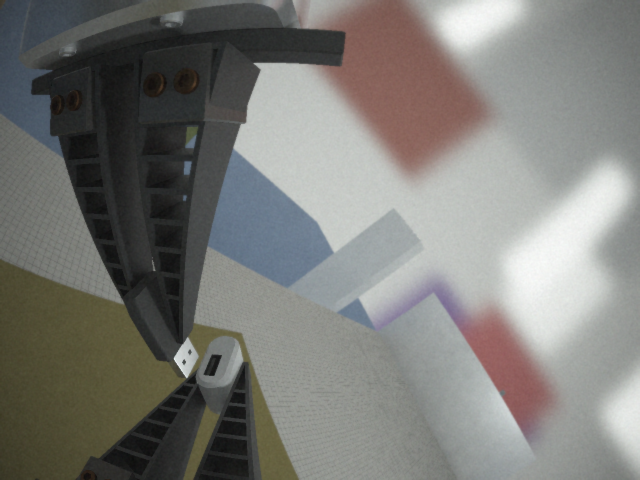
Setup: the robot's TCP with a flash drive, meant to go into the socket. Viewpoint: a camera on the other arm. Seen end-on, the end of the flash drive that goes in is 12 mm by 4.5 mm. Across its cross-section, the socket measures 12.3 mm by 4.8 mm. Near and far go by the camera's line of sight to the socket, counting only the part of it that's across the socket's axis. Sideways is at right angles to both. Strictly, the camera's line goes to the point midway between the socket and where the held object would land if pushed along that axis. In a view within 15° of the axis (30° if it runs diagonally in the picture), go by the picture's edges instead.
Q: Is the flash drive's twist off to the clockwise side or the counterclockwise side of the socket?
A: clockwise
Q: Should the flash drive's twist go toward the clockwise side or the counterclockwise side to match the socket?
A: counterclockwise
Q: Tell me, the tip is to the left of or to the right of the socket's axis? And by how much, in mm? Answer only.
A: 9.6 mm left
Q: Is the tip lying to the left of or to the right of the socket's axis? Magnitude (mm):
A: 9.6 mm left
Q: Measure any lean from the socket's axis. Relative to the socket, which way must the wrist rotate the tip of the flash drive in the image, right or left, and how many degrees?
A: Left, 9 degrees
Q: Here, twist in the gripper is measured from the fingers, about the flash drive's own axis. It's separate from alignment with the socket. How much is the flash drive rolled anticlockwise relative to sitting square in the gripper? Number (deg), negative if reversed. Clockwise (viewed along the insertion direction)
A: -3
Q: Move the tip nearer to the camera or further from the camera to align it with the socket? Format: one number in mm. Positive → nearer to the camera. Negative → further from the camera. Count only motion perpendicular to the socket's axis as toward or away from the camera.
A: -2.3
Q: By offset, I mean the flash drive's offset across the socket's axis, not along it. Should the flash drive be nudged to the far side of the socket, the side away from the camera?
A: Yes
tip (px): x=188, y=366
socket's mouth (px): x=212, y=364
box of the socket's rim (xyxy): [203, 354, 222, 376]
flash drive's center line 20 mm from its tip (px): x=165, y=328
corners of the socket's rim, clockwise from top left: x=211, y=354, x=222, y=355, x=214, y=376, x=203, y=375
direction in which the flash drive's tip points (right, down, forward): [0.16, 0.89, 0.43]
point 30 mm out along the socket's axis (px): x=195, y=304
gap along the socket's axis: 5.1 mm
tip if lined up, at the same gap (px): x=210, y=356
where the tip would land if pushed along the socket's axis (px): x=192, y=375
